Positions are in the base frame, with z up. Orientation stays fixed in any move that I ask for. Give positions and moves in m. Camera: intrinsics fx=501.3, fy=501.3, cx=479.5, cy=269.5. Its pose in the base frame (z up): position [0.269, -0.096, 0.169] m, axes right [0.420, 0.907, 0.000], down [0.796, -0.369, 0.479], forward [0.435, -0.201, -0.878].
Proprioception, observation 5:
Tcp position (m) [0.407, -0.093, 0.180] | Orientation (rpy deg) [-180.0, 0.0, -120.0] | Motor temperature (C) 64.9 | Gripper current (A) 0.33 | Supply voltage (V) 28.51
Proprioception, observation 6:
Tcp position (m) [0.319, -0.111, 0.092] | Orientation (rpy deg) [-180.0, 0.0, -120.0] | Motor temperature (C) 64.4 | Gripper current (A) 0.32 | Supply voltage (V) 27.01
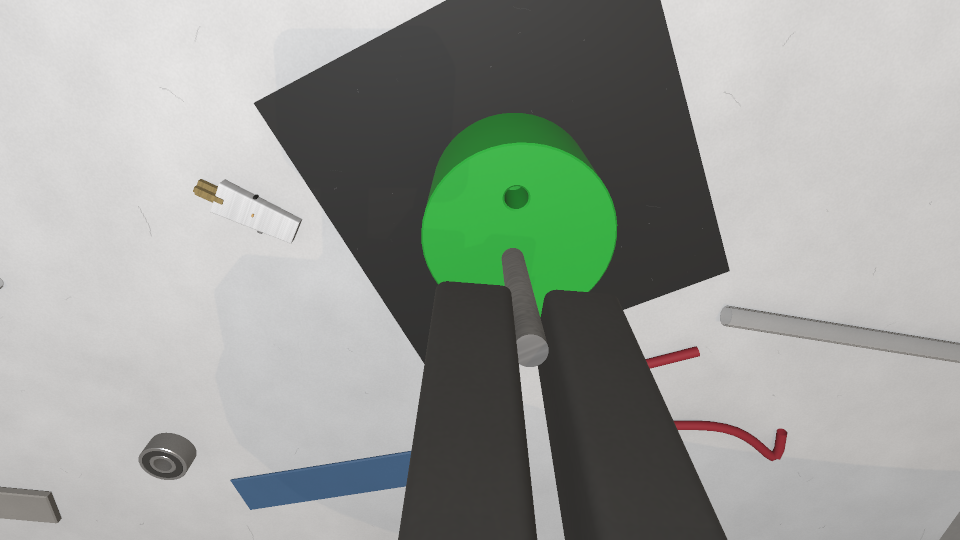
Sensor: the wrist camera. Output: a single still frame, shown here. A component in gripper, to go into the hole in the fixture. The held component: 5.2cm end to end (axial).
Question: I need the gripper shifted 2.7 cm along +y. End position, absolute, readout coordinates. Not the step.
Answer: [0.319, -0.084, 0.092]
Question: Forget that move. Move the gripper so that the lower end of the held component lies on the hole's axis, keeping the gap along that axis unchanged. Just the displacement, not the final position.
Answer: [-0.010, 0.006, 0.000]
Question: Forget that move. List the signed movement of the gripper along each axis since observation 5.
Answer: [-0.088, -0.018, -0.088]
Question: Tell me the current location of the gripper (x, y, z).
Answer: [0.319, -0.111, 0.092]
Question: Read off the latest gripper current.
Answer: 0.32 A
